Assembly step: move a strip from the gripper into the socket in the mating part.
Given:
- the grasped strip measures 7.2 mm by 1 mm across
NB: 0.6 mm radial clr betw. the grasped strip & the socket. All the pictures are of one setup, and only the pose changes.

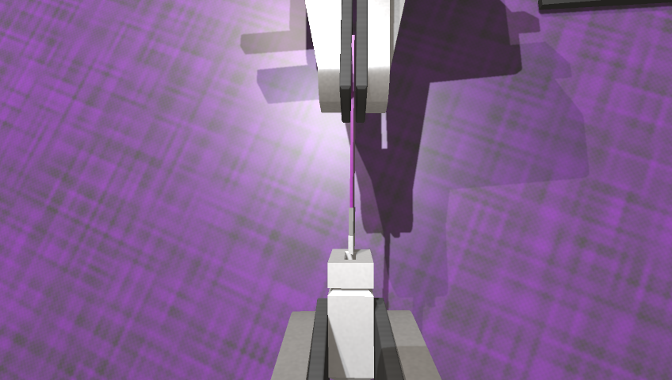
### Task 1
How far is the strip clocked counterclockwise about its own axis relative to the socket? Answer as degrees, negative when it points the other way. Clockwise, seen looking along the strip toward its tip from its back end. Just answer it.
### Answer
-3

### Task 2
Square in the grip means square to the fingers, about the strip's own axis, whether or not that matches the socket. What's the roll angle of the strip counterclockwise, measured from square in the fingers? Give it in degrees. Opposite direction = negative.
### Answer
-3

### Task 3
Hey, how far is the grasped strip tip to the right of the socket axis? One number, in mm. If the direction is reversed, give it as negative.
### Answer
0.2
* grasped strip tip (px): [351, 251]
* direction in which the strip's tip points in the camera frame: [-0.01, 1.00, -0.01]
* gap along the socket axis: 0.2 mm

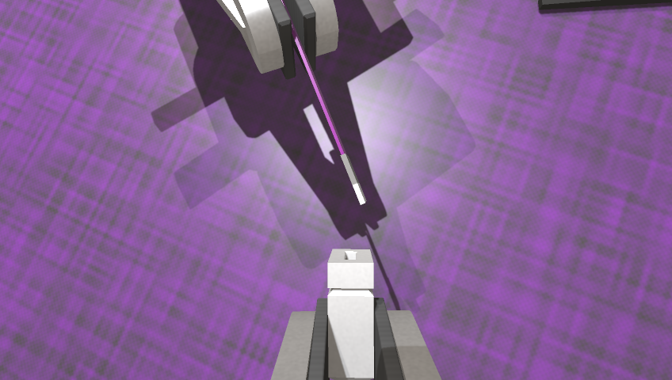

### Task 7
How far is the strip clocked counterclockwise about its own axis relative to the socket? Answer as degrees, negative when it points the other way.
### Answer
-4

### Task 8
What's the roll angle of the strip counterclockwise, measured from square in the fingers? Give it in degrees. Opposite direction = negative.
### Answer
-17

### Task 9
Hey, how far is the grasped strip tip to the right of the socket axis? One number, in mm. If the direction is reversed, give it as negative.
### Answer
2.7
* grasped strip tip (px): [363, 202]
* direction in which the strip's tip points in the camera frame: [0.38, 0.93, -0.01]
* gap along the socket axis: 11.7 mm

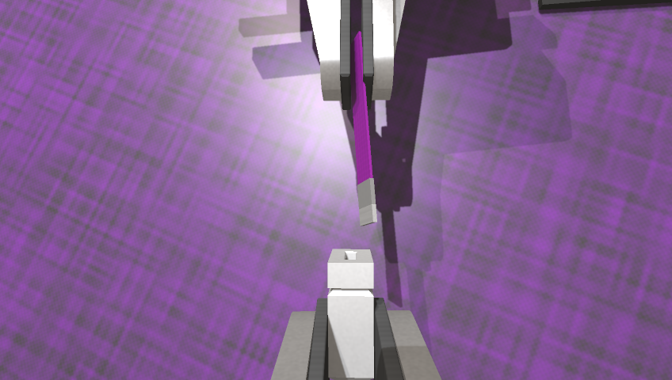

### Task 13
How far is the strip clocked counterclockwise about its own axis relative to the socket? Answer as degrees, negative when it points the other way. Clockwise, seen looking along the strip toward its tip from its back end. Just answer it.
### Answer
23

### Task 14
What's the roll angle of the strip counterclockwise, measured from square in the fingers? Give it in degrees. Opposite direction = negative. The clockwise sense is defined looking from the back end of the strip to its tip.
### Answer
23

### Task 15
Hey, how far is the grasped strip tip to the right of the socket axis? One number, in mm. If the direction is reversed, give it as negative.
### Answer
3.9
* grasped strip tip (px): [368, 224]
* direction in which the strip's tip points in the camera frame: [0.06, 0.98, -0.21]
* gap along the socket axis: 6.4 mm

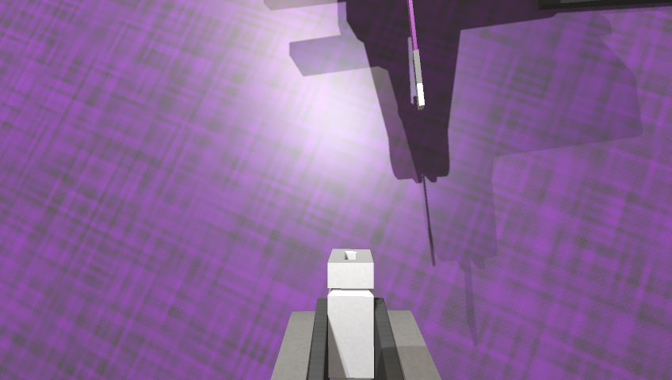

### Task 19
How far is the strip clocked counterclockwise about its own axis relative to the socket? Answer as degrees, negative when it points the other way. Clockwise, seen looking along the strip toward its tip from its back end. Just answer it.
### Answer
-9

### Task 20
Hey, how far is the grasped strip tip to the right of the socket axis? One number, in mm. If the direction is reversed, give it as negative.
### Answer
14.4
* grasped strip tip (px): [421, 107]
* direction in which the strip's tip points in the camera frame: [0.13, 0.99, 0.10]
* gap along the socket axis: 30.3 mm

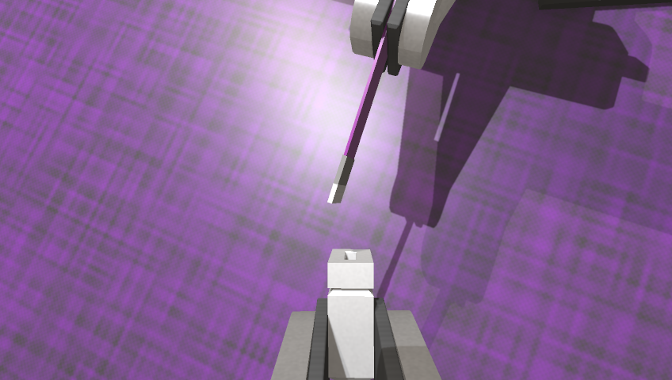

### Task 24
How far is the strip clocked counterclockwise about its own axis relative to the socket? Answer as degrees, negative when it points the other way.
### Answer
-12

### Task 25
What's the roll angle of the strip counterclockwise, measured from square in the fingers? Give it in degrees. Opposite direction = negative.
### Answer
-1

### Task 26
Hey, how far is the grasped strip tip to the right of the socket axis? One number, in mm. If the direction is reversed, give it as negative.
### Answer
-3.5
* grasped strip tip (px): [334, 202]
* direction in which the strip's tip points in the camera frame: [-0.31, 0.95, 0.07]
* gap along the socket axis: 11.6 mm

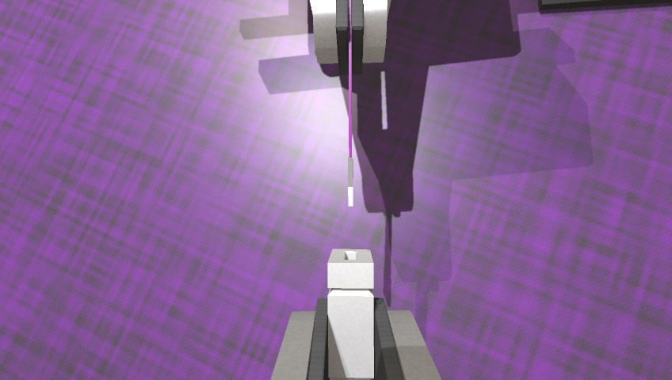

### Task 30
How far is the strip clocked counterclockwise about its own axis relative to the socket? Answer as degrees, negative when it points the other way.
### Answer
0

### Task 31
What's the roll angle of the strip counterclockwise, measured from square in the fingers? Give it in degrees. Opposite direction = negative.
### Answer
0

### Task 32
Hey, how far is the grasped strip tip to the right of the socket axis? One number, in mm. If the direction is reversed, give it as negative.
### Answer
0.0
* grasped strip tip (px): [350, 205]
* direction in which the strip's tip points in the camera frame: [0.00, 1.00, 0.01]
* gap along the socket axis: 10.9 mm

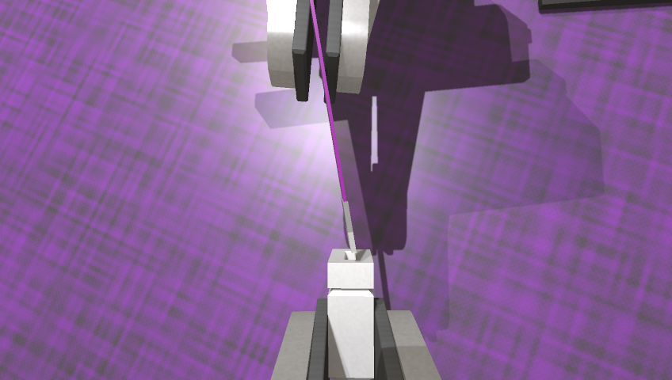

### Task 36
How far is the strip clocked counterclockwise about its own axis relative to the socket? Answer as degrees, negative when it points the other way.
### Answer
4

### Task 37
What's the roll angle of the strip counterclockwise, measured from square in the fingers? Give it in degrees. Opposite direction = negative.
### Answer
0

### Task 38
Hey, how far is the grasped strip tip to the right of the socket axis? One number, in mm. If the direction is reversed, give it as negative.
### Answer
0.3
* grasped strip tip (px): [352, 247]
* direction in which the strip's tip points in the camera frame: [0.17, 0.98, 0.11]
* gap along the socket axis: 2.6 mm

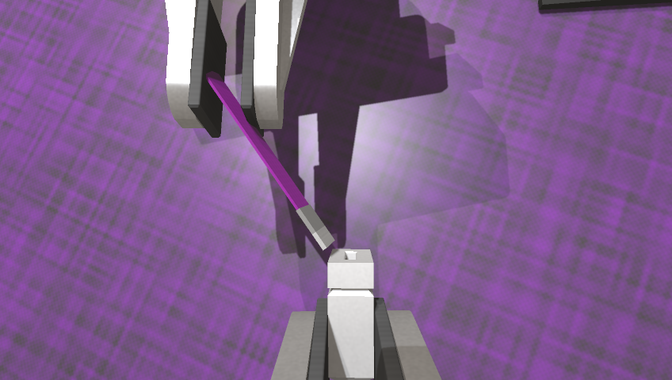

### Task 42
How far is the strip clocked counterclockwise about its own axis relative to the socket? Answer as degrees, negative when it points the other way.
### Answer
-12

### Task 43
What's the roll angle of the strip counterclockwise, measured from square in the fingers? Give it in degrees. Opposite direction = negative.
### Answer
-21

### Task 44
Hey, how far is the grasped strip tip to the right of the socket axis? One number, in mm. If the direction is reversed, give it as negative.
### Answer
-4.7
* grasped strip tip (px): [329, 245]
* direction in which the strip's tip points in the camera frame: [0.57, 0.82, -0.06]
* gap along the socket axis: 2.2 mm
